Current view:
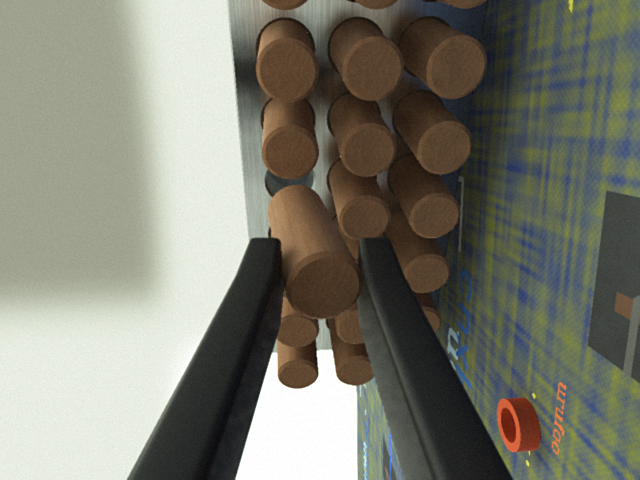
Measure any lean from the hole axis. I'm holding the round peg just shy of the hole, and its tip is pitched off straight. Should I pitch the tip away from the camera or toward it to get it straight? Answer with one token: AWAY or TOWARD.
TOWARD
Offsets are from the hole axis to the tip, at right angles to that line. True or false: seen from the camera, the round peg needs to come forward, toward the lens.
False
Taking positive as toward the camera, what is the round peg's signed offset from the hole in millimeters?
+10 mm
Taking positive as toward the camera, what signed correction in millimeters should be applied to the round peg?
-10 mm
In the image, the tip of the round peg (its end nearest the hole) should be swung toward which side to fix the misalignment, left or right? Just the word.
right
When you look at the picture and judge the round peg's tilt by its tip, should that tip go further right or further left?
The tip should go further right.
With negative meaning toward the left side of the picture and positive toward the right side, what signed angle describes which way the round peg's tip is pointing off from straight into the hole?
-6°
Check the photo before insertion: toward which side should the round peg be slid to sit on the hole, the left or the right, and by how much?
The left, 1 mm
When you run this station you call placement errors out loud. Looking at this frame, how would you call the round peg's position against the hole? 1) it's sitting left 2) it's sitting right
2
